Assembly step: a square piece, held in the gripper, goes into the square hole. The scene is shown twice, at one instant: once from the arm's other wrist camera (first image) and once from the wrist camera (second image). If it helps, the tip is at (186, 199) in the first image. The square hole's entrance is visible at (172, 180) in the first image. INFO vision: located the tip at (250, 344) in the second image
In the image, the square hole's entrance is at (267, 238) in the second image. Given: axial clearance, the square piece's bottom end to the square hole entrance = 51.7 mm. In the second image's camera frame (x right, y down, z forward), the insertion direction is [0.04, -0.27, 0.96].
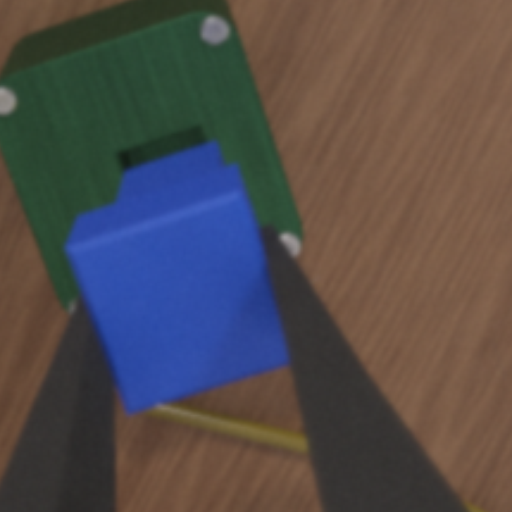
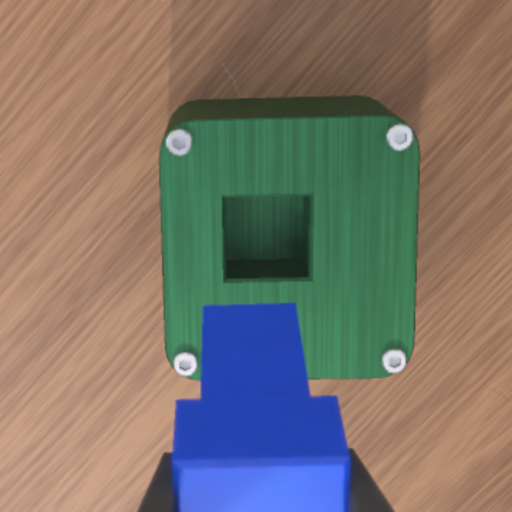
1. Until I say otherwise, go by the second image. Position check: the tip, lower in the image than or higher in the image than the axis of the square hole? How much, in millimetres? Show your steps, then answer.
Tip at (250, 344), square hole at (267, 238)
Gap along the axis ≈ 51.7 mm
Pushed straight in, it lands at (244, 284)
Its miss has a component of 45.8 px toward the bottom of the picture
Scale that way ≈ 3.7 px/mm
Offset = 45.8 / 3.7 = 12.4 mm
=> lower, 12.4 mm

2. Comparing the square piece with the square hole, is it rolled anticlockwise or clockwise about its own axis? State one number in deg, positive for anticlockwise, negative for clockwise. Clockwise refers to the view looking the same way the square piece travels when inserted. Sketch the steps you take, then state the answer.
Across its tip, its midline runs from (207, 345) to (292, 343)
Matched to the square hole, that would run from (207, 345) to (292, 344)
So it's rolled about 1° anticlockwise
=> 1

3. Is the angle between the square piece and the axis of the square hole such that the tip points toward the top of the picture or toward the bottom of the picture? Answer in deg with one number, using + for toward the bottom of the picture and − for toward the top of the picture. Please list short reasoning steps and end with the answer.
Tip at (250, 344)
50 mm back along its center line: (257, 463)
If it were straight, that would be at (257, 431)
The difference has a component of 33.1 px toward the bottom of the picture
At about 5.17 px/mm, that's 33.1 / 5.17 = 6.4 mm
Its tail end leans asin(6.4 / 50) = 7° that way, so its tip points toward the top of the picture
=> -7
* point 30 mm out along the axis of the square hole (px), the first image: (174, 223)
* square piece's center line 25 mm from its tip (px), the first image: (185, 229)
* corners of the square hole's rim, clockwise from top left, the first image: (117, 155), (199, 128), (226, 206), (145, 232)
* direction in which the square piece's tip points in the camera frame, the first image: [0.08, -0.13, 0.99]
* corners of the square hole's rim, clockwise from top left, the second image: (224, 197), (310, 196), (309, 278), (226, 279)
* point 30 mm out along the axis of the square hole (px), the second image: (273, 266)
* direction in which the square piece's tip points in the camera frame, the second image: [0.04, -0.39, 0.92]
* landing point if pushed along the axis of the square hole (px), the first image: (179, 129)

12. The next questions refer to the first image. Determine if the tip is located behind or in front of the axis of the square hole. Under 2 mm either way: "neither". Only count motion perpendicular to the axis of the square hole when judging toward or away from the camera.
in front

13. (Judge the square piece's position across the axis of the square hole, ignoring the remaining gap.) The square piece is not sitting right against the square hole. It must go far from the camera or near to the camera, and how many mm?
Far from the camera, by 13.3 mm.

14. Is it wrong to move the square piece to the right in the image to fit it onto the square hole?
Yes

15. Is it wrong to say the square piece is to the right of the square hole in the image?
No
